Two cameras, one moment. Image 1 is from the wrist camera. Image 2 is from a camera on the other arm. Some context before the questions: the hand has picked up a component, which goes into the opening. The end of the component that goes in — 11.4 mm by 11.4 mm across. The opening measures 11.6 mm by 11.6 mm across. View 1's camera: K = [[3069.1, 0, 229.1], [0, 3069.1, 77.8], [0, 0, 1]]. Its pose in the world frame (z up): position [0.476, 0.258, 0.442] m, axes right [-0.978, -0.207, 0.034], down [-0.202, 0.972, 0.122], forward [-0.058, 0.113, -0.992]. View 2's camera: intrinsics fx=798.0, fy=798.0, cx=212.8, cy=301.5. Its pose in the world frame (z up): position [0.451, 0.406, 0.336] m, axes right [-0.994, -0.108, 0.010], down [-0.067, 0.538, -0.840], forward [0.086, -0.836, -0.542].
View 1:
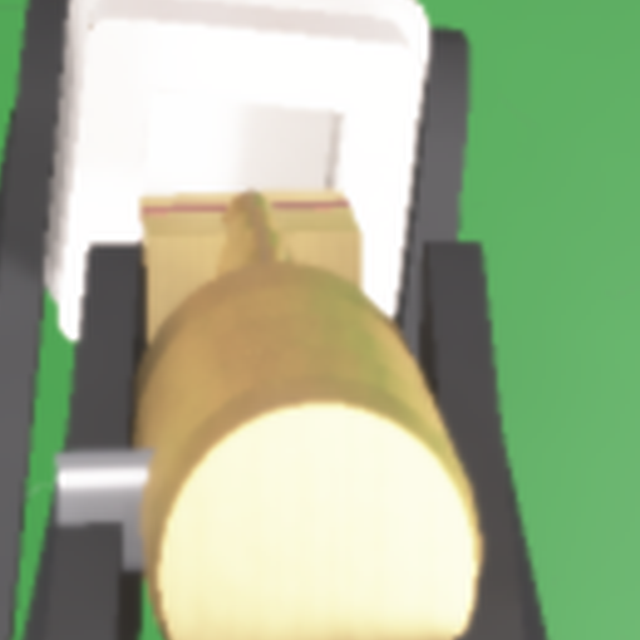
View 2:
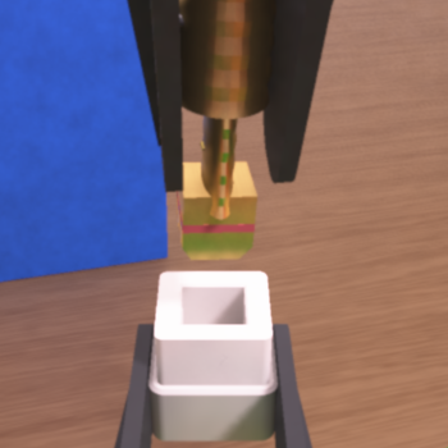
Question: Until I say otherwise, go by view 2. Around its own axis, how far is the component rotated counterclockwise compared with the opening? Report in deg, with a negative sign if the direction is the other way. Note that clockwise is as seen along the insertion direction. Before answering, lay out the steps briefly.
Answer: Across its tip, its midline runs from [189, 246] to [235, 245]
Matched to the opening, that would run from [189, 245] to [235, 247]
So it's rolled about 7° counterclockwise
=> 7
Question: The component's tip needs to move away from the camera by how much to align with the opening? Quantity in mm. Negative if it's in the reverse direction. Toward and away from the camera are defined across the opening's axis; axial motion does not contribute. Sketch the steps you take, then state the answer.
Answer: View 2: tip at [212, 246], opening at [213, 303]
View 1: tip at [238, 274], opening at [239, 196]
Let g be the gap along the axis, d the offset away from view 2's camera, and s the offset to the right in view 2
s ≈ -0.1 mm
In view 2 it looks 9.7 mm out along the axis: 0.8 g + 0.6 d = 9.7
In view 1 it looks 4.4 mm out along the axis: 0.23 g - 0.96 d + 0.18 s = 4.4
Solving: g = 13.2 mm, d = -1.4 mm
=> 1.4
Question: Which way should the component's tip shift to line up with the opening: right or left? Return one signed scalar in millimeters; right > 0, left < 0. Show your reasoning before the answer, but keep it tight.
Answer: Tip at [212, 246], opening at [213, 303]
Gap along the axis ≈ 13.2 mm
Pushed straight in, it lands at [212, 308]
Its miss has a component of 0.8 px left
Scale that way ≈ 5.57 px/mm
Offset = 0.8 / 5.57 = 0.1 mm
=> 0.1
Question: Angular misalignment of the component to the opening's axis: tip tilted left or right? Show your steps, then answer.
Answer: Tip at [212, 246]
30 mm back along its center line: [222, 74]
If it were straight, that would be at [212, 73]
The difference has a component of 10.5 px right
At about 6.83 px/mm, that's 10.5 / 6.83 = 1.5 mm
Its back end leans asin(1.5 / 30) = 3° that way, so its tip points left
=> left
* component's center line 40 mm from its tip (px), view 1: [302, 516]
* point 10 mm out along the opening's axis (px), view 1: [242, 235]
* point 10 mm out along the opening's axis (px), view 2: [213, 257]
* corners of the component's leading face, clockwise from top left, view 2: [187, 234], [232, 233], [238, 259], [191, 260]
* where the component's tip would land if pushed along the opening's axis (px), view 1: [234, 219]
